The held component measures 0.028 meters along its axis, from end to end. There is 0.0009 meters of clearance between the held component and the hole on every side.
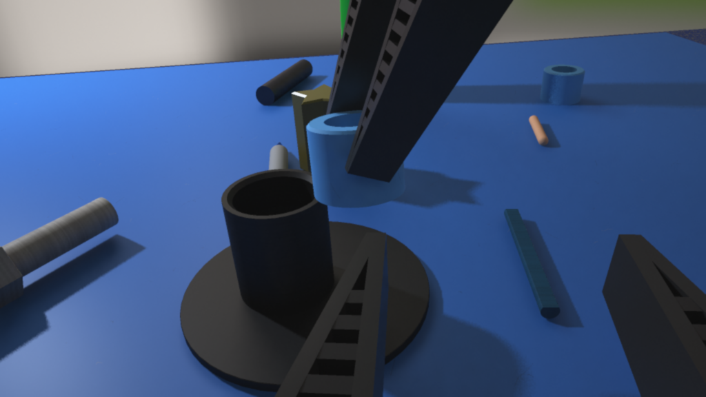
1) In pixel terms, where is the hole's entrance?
(274, 191)

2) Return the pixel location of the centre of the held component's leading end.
(359, 190)

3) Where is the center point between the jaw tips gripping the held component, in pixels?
(354, 150)

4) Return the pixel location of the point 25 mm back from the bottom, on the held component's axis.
(354, 127)

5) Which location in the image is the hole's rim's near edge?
(273, 212)

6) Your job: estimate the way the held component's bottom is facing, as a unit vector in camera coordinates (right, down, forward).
[0.08, 0.93, 0.35]

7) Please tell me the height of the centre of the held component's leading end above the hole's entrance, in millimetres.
11 mm

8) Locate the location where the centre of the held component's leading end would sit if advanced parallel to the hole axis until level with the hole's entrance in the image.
(360, 214)

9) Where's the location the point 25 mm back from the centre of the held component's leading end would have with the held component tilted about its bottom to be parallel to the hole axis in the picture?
(356, 130)

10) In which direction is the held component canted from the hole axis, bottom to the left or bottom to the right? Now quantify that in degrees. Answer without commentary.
Right, 1°

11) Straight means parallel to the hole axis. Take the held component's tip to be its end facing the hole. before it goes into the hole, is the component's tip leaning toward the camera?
yes

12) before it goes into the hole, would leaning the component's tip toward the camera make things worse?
yes

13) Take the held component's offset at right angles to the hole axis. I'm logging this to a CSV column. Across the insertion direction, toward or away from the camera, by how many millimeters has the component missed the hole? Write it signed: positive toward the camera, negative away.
28

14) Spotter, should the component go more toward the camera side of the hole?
No

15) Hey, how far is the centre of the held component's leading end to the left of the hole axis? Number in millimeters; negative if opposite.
-35

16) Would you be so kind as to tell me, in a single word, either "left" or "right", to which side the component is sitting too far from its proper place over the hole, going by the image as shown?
right
